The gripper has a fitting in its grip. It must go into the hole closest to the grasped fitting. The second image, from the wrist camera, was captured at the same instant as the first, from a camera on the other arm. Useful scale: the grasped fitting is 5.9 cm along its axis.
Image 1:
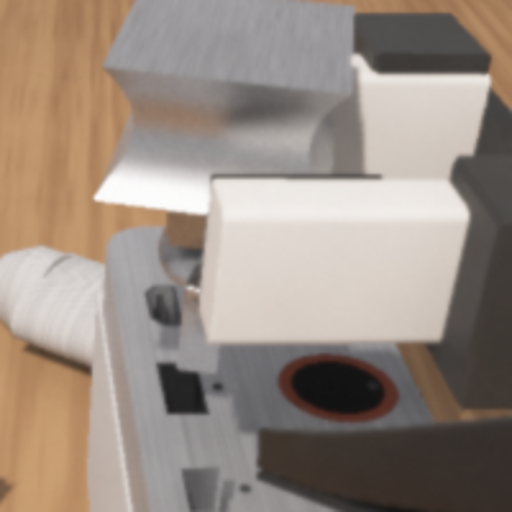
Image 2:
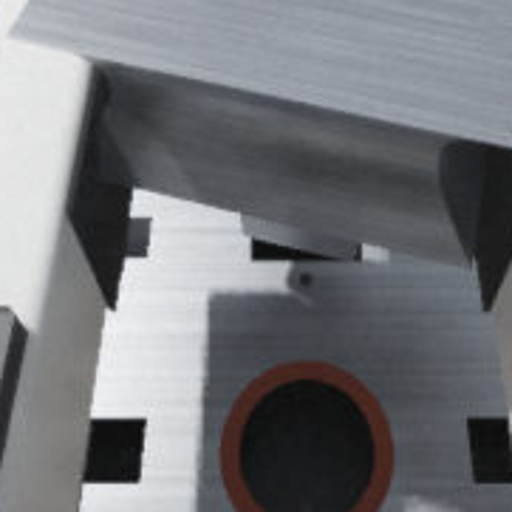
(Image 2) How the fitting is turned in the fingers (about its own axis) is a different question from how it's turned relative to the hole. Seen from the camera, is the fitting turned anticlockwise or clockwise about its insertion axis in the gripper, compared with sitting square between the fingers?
Clockwise
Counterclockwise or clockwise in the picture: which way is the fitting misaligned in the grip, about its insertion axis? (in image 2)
clockwise
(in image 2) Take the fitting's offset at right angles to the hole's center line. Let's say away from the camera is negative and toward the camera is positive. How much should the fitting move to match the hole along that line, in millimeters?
-2.8 mm
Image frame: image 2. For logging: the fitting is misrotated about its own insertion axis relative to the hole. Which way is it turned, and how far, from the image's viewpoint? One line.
clockwise 15 degrees
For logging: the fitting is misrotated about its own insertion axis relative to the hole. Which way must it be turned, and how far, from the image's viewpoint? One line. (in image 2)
counterclockwise 15 degrees
